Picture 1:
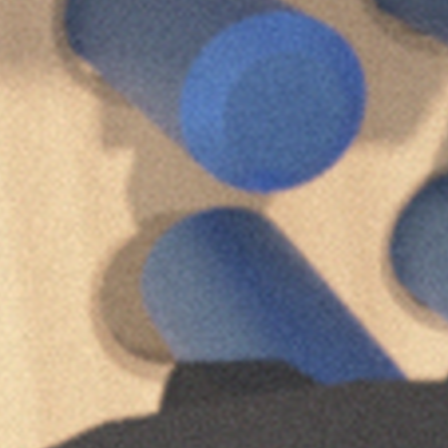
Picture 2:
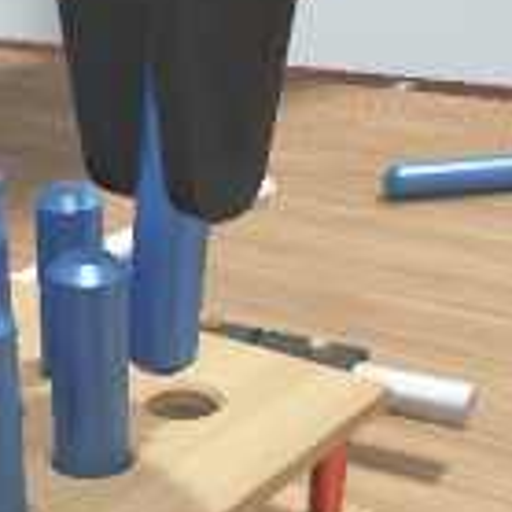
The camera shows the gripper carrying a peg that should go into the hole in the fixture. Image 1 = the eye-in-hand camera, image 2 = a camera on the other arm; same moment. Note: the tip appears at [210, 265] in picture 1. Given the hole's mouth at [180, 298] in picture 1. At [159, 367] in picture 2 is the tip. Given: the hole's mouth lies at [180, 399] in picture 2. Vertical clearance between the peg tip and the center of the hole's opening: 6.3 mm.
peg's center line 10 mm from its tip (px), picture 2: [165, 293]
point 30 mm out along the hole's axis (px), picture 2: [185, 182]
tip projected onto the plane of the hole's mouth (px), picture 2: [159, 409]
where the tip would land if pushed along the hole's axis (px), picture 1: [181, 236]
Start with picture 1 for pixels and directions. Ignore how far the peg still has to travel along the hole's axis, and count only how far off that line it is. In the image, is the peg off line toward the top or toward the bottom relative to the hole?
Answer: Toward the top
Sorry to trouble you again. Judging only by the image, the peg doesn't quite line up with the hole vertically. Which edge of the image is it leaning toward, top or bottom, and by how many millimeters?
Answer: Top, 4.3 mm
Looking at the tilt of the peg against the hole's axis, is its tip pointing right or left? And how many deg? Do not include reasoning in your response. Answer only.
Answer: 1° left
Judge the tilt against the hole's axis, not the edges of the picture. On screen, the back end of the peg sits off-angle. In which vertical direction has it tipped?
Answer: Down
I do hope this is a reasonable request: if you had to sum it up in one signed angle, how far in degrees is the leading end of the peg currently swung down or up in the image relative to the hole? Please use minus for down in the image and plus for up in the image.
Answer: +7°
